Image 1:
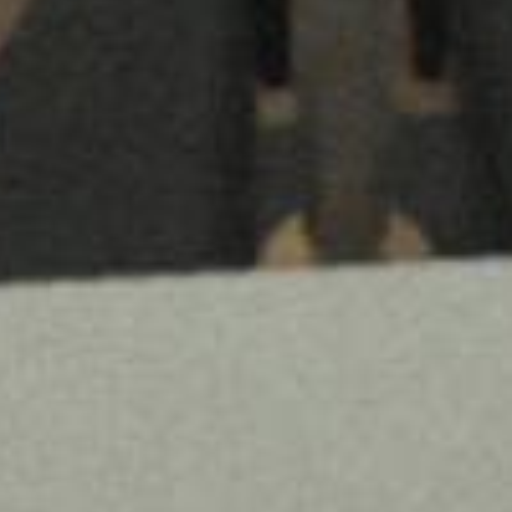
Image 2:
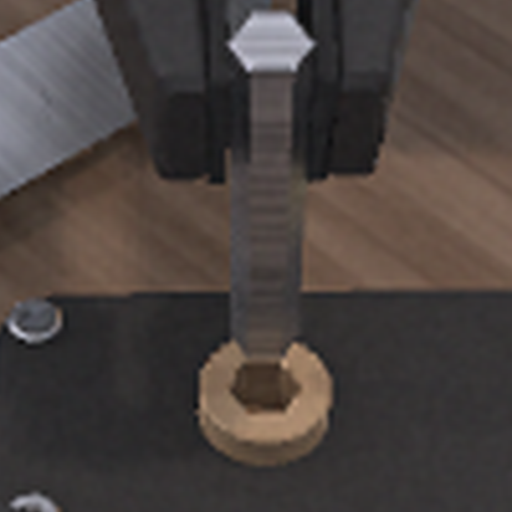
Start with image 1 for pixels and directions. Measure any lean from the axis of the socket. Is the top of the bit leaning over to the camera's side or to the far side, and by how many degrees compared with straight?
To the far side, 7 degrees.
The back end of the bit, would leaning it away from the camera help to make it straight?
No
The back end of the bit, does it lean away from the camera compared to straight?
Yes
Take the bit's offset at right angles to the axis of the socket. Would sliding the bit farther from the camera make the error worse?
No
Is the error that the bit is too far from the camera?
No
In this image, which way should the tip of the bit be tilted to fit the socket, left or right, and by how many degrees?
Right, 3 degrees
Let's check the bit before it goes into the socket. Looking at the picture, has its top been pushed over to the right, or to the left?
Right
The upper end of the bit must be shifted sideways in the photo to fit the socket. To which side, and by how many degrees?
Left, 3°
